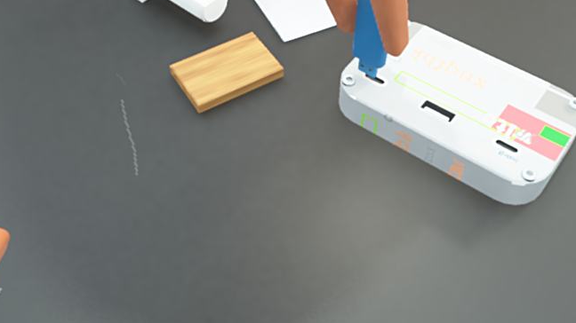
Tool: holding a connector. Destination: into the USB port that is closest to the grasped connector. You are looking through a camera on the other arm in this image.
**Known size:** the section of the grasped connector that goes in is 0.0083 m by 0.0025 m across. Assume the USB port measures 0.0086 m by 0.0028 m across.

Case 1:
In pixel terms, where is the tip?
(367, 72)

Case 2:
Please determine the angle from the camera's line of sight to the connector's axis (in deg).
45°

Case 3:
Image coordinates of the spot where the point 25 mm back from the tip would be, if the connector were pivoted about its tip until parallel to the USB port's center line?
(373, 21)

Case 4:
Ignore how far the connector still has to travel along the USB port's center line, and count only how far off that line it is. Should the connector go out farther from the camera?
No

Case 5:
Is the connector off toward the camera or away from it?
away

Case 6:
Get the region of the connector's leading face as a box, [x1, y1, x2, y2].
[357, 66, 376, 78]

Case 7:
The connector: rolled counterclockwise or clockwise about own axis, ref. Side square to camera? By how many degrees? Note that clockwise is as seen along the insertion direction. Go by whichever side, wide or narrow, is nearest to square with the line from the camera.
Clockwise, 29°

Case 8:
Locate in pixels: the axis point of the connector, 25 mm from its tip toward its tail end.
(373, 22)

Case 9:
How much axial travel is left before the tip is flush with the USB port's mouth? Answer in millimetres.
1.6 mm

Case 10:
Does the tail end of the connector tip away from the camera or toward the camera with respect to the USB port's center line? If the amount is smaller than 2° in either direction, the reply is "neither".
neither

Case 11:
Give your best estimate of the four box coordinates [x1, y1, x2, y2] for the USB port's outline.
[364, 72, 385, 84]

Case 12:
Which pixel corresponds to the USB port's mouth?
(374, 78)

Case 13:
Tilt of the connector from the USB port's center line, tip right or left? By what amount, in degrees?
0°
